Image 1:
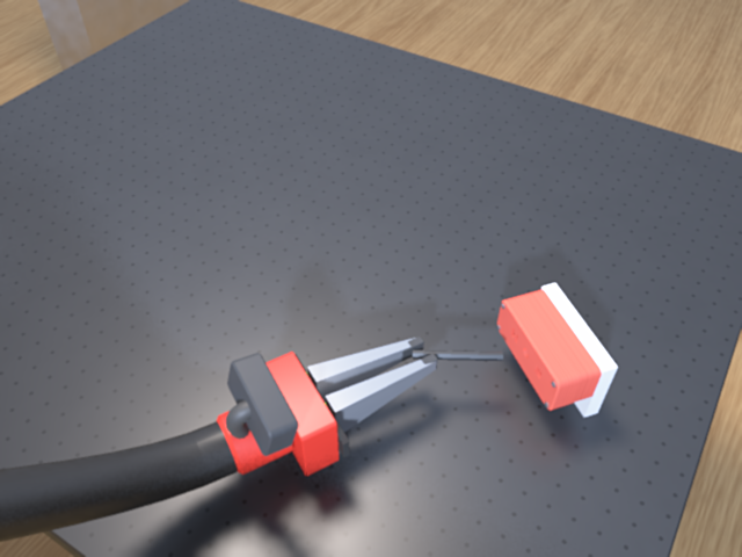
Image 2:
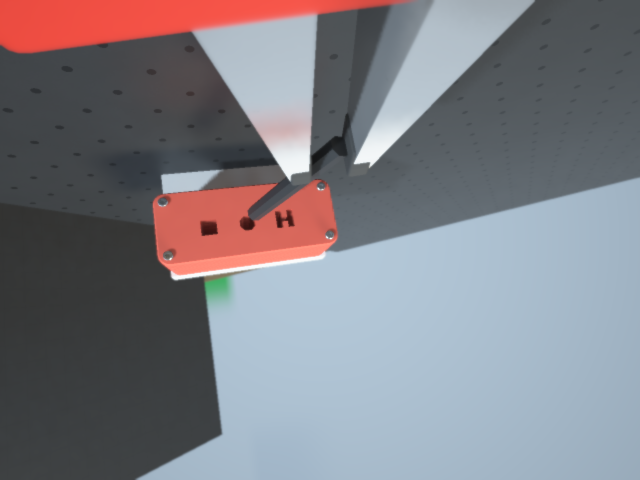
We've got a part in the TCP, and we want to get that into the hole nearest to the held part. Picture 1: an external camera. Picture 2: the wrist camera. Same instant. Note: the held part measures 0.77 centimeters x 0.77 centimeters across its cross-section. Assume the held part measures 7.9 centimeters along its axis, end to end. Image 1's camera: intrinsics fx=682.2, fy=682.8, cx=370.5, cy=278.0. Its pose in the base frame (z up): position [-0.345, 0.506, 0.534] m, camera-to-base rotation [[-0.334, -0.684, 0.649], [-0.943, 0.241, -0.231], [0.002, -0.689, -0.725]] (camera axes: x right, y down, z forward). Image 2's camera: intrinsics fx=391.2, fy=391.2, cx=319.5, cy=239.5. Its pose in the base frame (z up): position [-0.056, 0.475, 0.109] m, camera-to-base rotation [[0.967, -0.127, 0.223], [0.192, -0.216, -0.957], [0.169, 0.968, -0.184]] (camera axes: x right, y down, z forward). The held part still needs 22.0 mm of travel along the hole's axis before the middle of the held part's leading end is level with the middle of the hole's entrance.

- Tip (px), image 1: (502, 356)
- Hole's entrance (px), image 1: (526, 353)
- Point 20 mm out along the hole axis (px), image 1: (505, 359)
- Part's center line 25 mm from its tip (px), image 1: (473, 355)
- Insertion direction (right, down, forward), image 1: [0.94, -0.24, 0.23]
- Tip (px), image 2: (254, 213)
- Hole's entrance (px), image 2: (247, 222)
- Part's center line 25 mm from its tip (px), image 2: (275, 197)
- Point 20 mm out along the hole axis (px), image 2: (248, 213)
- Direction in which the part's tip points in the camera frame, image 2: [-0.53, 0.25, 0.81]
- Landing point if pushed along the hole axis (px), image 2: (253, 224)
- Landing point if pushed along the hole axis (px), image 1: (524, 349)

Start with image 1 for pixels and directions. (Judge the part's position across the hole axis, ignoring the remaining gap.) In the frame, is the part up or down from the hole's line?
It's up from the line in the frame.

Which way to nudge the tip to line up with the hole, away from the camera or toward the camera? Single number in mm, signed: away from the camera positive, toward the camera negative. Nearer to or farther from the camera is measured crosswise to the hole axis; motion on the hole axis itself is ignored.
-0.8

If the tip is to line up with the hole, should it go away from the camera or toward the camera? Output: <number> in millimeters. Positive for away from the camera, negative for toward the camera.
-0.8

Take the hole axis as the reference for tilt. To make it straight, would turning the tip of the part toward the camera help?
No

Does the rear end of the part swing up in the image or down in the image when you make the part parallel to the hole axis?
Down

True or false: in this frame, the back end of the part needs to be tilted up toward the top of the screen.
False

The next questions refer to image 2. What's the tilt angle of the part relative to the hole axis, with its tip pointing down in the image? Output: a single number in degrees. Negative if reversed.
4

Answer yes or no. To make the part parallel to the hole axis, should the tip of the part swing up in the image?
Yes
